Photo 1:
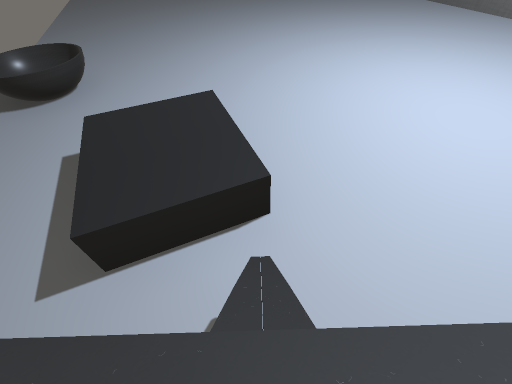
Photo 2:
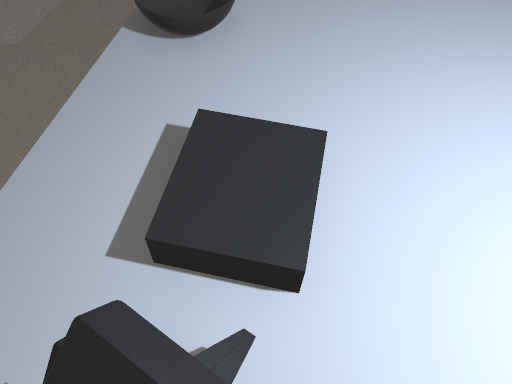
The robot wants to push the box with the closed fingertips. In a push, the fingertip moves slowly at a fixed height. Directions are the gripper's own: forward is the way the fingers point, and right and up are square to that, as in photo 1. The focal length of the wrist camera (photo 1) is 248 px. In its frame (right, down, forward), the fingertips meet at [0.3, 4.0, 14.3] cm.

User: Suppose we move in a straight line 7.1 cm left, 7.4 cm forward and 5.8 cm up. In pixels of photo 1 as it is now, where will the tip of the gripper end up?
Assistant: [171, 161]

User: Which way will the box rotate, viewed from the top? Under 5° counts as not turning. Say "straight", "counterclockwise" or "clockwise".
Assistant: straight
